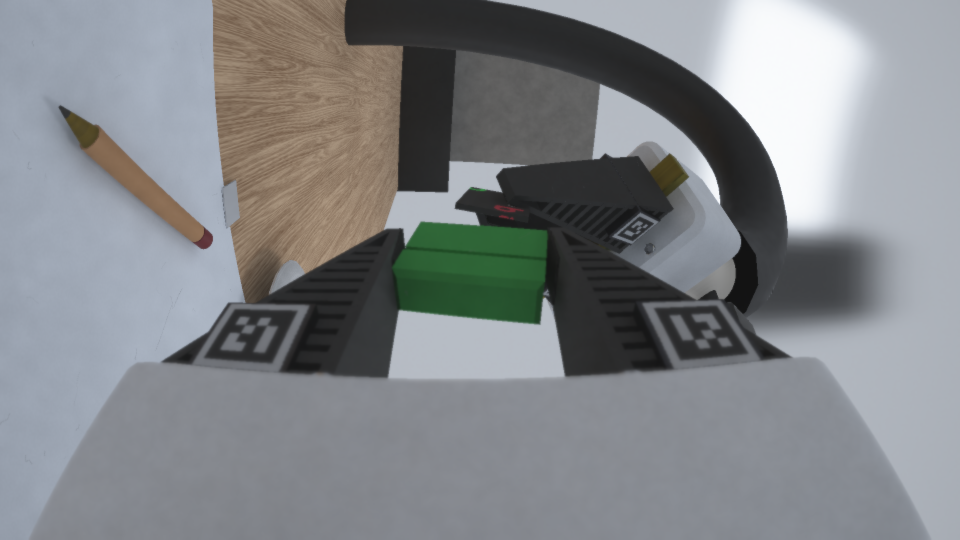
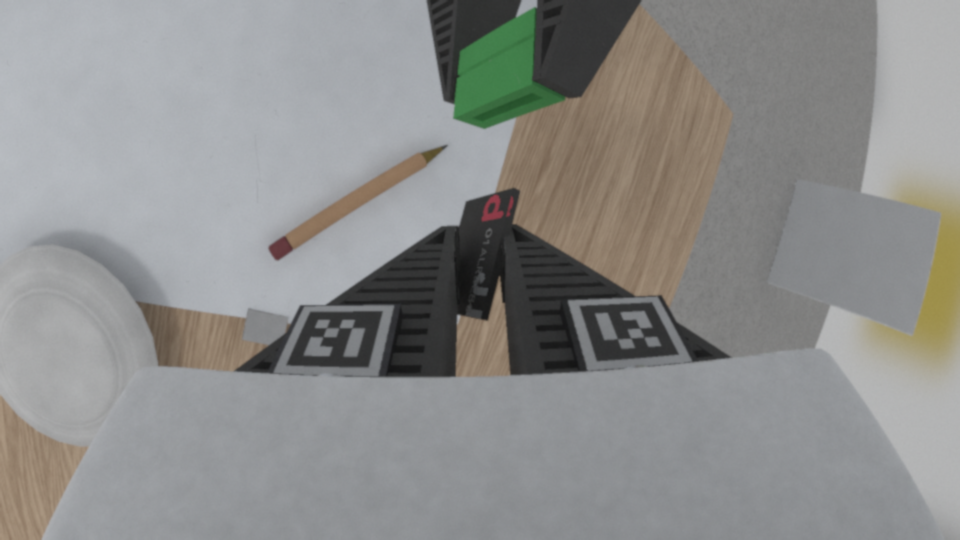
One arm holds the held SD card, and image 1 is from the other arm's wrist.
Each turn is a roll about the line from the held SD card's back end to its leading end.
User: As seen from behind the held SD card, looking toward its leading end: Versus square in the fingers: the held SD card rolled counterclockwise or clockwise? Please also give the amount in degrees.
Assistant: clockwise, 31.3°
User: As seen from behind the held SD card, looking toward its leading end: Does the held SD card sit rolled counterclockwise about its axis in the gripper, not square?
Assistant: no
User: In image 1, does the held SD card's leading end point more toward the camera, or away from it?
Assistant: toward
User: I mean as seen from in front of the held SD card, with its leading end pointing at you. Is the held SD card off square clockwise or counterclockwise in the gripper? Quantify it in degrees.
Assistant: counterclockwise, 31.3°
